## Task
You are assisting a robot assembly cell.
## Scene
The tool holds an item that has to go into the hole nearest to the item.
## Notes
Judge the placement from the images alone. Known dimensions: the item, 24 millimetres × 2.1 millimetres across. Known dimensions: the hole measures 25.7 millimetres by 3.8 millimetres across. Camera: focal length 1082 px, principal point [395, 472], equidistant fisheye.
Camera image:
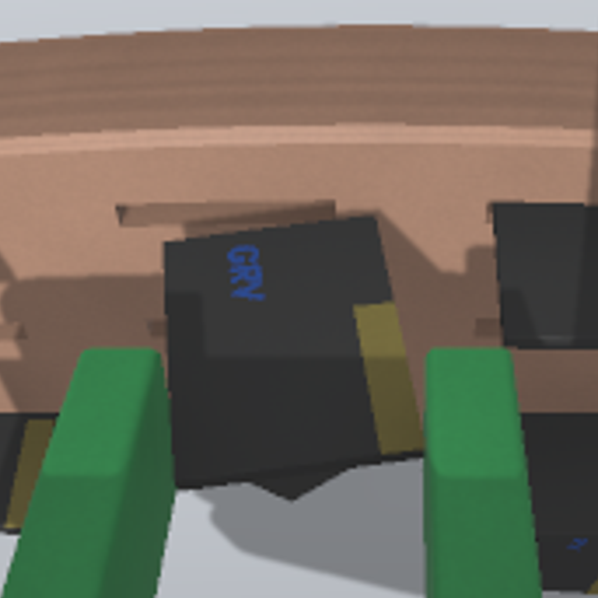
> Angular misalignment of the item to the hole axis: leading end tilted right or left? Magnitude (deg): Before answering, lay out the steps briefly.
Leading end at [269, 232]
30 mm back along its center line: [298, 452]
If it were straight, that would be at [247, 458]
The difference has a component of 49.6 px right
At about 10.42 px/mm, that's 49.6 / 10.42 = 4.8 mm
Its back end leans asin(4.8 / 30) = 9° that way, so its leading end points left
Answer: 9° left

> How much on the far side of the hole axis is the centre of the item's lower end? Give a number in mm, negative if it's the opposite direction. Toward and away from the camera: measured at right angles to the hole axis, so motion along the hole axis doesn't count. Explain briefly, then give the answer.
Leading end at [269, 232], hole at [224, 213]
Gap along the axis ≈ 3.7 mm
Pushed straight in, it lands at [272, 209]
Its miss has a component of 9.0 px toward the camera
Scale that way ≈ 6.11 px/mm
Offset = 9.0 / 6.11 = 1.5 mm
Answer: -1.5

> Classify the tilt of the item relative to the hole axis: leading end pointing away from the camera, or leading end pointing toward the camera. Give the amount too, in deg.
2° away
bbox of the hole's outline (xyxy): [114, 200, 336, 227]
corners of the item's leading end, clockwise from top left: [162, 240], [375, 213], [375, 226], [165, 253]
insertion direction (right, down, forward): [0.00, -0.85, 0.52]
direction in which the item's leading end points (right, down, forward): [-0.16, -0.83, 0.53]
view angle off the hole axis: 45°
